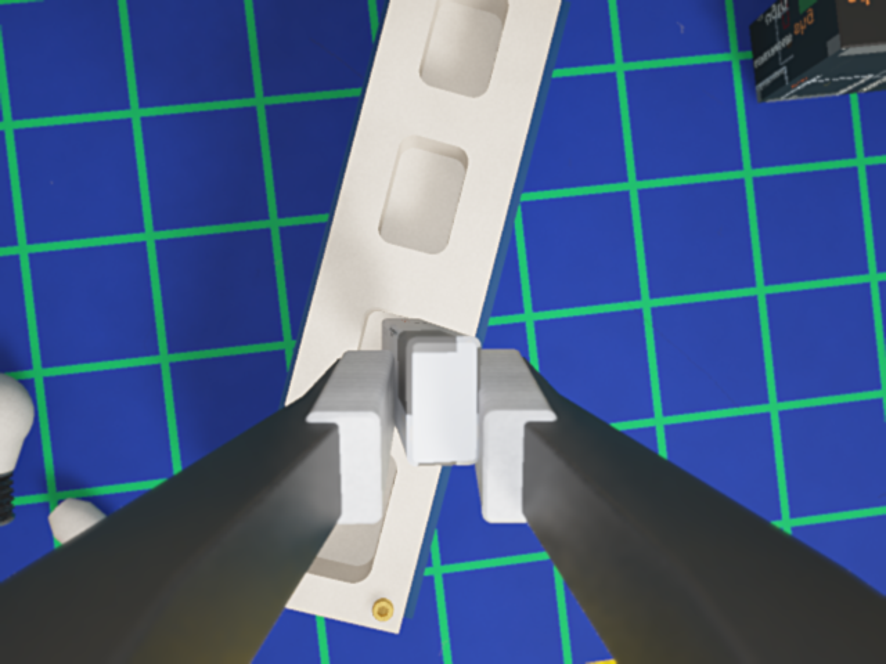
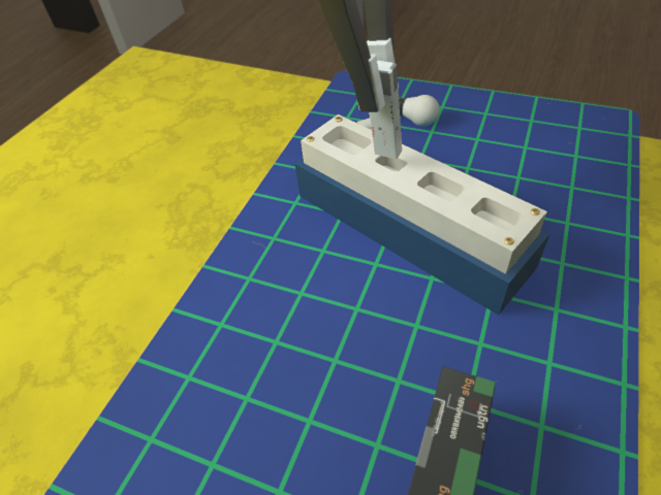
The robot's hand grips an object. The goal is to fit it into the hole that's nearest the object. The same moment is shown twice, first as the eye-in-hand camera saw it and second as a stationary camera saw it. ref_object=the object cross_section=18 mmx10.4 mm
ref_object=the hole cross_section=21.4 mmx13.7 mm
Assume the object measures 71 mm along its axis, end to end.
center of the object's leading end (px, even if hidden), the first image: (402, 354)
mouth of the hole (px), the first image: (382, 352)
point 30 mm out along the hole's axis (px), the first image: (376, 357)
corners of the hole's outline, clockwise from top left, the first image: (367, 307), (417, 320), (397, 397), (347, 385)
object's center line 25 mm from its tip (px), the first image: (412, 365)
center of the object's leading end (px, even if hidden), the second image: (388, 152)
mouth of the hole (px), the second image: (391, 161)
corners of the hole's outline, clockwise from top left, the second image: (373, 160), (385, 151), (408, 162), (396, 172)
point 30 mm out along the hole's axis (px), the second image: (391, 127)
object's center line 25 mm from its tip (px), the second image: (385, 125)
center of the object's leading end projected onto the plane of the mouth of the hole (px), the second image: (388, 165)
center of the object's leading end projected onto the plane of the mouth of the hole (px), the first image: (402, 352)
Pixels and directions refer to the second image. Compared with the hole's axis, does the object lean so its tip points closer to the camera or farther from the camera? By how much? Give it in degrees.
4.2° farther
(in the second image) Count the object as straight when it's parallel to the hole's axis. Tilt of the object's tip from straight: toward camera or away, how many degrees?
Away, 4.2°
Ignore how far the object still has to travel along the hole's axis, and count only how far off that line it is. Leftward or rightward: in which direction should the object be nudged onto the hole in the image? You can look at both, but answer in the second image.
Rightward
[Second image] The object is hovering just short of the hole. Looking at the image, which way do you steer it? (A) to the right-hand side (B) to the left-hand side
A
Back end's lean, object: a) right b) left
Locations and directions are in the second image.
b
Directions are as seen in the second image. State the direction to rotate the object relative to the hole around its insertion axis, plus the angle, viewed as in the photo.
clockwise, 14.8°
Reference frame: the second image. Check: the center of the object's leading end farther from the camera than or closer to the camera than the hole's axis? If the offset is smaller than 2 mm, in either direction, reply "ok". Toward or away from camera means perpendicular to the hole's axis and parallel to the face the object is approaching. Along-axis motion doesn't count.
closer
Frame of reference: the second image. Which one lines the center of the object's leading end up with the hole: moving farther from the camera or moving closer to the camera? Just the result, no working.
farther
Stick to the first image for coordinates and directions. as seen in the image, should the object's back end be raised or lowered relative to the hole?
it should be raised.
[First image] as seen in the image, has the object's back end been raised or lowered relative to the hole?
it's been lowered.
